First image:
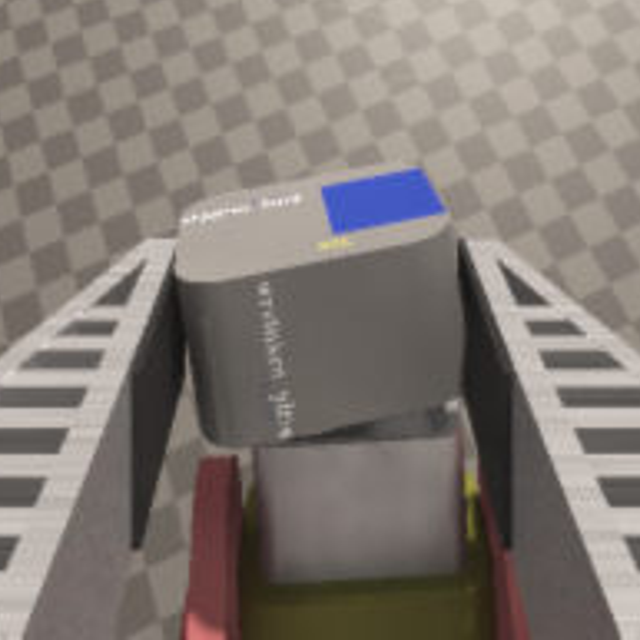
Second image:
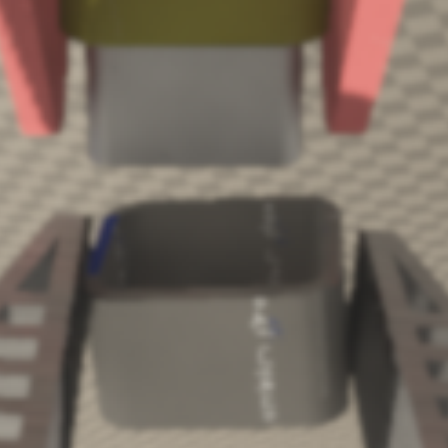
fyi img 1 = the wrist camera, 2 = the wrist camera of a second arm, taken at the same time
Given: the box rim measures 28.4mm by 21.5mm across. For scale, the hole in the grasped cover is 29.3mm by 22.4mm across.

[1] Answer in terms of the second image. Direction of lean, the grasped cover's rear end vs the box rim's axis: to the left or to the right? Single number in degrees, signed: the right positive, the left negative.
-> 5.4
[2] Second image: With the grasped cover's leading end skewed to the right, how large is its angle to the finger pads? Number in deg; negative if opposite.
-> -8.9
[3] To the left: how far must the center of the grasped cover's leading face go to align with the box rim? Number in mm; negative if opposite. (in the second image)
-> 2.9
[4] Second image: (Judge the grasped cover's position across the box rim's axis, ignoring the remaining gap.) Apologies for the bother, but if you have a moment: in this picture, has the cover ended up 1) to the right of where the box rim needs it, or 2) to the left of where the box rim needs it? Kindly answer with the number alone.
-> 1
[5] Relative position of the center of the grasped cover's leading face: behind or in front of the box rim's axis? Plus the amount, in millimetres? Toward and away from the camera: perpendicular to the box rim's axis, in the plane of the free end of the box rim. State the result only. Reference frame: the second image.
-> In front, 11.7 mm
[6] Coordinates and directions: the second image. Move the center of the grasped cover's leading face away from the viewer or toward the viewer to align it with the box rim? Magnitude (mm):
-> Away, 11.7 mm
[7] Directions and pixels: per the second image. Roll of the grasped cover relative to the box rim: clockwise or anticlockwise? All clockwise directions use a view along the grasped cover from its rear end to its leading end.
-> Anticlockwise
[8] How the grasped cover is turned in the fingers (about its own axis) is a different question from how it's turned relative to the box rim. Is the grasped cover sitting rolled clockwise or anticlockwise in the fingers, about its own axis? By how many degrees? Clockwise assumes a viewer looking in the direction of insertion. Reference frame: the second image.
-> Anticlockwise, 5.8 degrees
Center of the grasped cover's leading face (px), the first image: [331, 365]
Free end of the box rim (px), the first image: [354, 395]
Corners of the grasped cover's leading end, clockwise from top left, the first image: [204, 338], [435, 291], [484, 397], [199, 460]
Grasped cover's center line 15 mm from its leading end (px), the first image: [313, 252]
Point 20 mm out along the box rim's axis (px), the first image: [346, 255]
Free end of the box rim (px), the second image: [194, 131]
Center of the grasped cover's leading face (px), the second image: [215, 243]
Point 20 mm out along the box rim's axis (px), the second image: [194, 256]
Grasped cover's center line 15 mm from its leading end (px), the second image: [224, 338]
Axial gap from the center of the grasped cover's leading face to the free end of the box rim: 10.9 mm
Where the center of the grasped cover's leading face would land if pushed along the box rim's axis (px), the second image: [215, 170]
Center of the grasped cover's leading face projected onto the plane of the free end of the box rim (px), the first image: [336, 449]
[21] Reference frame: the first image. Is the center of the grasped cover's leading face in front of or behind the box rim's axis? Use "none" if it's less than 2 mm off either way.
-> In front
